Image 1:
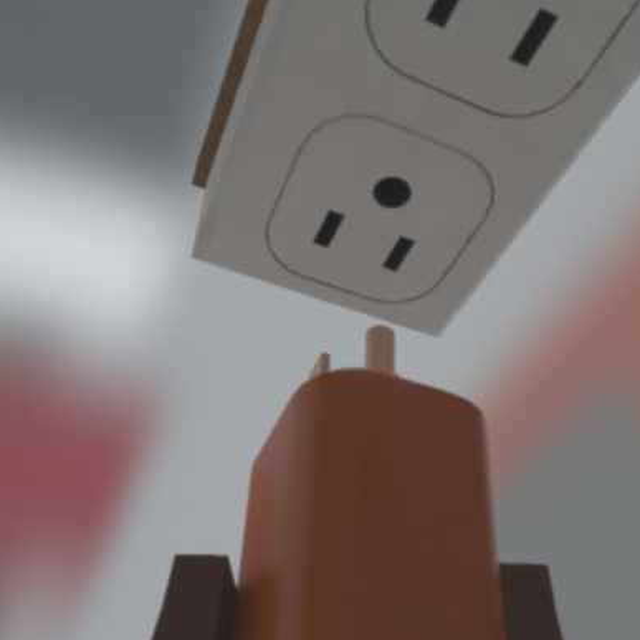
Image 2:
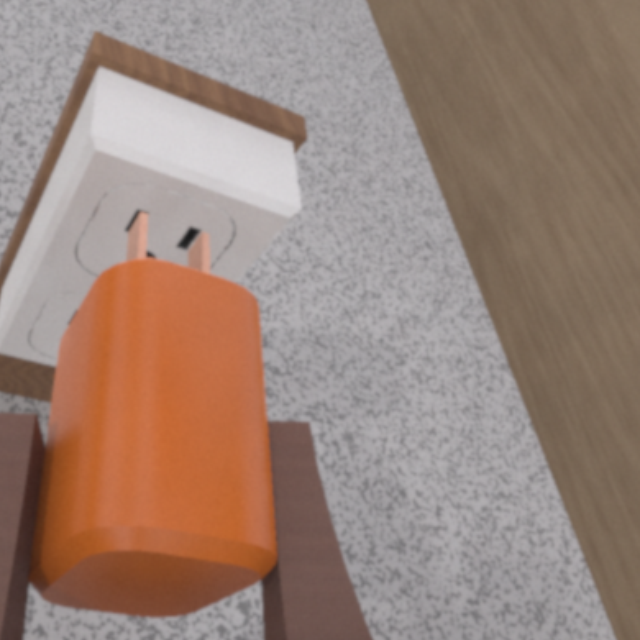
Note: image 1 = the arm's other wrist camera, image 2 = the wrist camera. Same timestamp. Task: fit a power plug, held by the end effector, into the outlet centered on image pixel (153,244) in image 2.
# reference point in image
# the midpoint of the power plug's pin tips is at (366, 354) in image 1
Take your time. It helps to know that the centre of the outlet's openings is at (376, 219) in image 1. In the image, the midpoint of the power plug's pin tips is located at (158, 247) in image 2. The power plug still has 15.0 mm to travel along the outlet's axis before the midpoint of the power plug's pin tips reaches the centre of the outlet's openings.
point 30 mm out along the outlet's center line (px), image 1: (373, 360)
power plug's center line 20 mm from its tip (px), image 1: (363, 453)
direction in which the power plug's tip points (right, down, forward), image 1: [0.01, -0.81, 0.59]
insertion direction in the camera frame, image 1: [0.01, -0.81, 0.59]
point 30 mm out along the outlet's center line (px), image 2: (149, 355)
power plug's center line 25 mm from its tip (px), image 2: (154, 355)
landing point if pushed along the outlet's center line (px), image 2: (160, 193)
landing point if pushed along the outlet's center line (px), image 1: (367, 291)
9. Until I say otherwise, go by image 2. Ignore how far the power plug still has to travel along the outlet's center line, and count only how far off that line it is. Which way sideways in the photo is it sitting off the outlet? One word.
right
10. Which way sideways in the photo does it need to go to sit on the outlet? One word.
left
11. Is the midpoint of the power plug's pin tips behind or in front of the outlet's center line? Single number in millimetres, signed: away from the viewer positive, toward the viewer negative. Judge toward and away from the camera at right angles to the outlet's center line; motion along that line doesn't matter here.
-16
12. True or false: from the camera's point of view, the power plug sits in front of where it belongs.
True
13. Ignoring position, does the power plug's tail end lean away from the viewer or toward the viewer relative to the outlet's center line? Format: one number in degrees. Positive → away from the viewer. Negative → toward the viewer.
0
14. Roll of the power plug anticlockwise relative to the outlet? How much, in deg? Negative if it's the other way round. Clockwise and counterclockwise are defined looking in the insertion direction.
1
